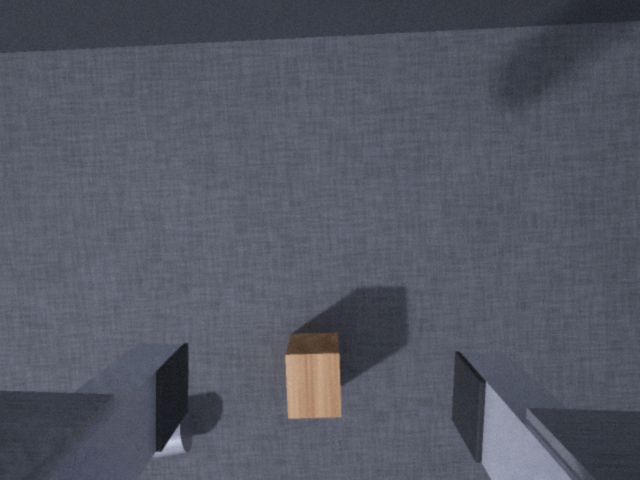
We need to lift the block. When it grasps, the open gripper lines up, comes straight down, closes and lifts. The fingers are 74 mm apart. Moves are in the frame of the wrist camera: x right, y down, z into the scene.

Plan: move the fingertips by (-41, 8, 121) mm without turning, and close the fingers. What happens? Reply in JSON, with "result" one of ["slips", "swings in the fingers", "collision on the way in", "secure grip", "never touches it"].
{"result": "collision on the way in"}

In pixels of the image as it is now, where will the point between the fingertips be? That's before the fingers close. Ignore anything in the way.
(239, 334)

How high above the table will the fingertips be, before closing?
16 mm

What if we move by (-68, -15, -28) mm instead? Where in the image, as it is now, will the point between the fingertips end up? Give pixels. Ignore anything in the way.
(21, 345)

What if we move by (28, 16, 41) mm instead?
(398, 397)

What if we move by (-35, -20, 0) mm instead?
(195, 309)
